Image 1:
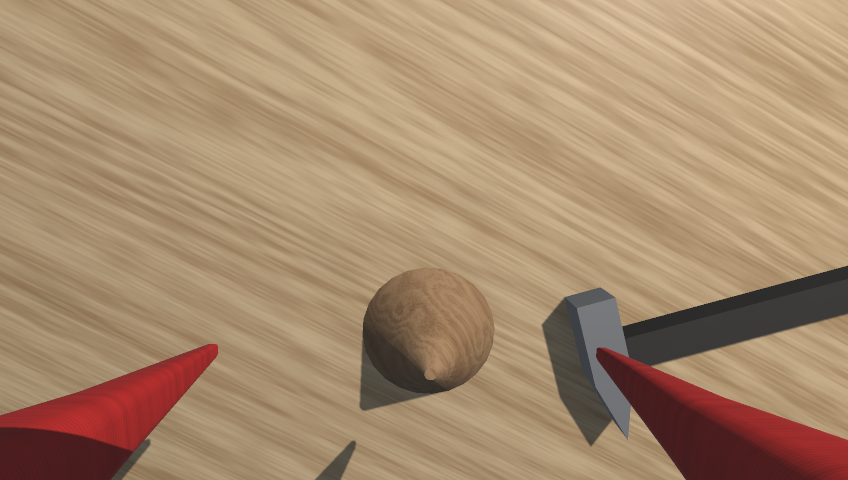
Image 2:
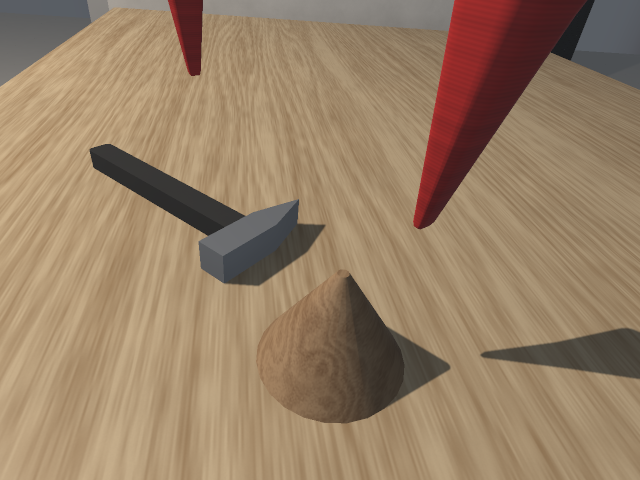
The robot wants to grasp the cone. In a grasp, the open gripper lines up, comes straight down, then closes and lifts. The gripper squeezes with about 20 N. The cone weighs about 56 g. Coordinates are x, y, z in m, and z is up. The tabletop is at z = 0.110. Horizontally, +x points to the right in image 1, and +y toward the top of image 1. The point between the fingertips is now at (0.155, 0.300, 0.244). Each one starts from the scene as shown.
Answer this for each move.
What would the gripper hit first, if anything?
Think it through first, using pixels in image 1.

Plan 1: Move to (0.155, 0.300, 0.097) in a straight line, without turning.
Path of the gripper's tip: (407, 351) to (414, 254)
Height above the table: 0.134 m to -0.013 m
After 0.135 m, a finger hits the table at (509, 262).
Answer: The table

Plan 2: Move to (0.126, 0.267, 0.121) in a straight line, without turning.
Path of the gripper's tip: (407, 351) to (361, 320)
Height above the table: 0.134 m to 0.011 m
After 0.117 m, a finger hits the cone at (466, 325).
Answer: The cone
